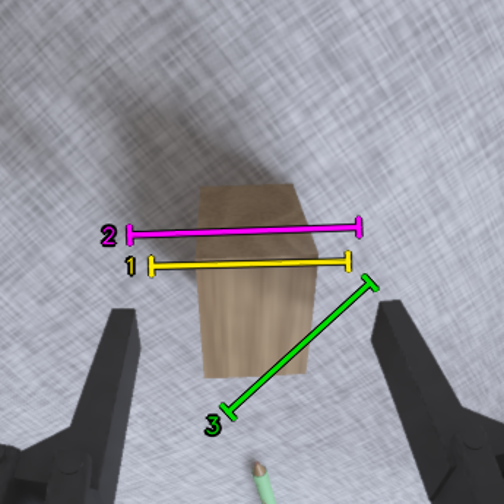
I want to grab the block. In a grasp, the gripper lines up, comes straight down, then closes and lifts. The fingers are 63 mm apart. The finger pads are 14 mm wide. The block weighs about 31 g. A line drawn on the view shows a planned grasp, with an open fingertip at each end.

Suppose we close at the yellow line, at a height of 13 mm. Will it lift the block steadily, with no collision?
Yes
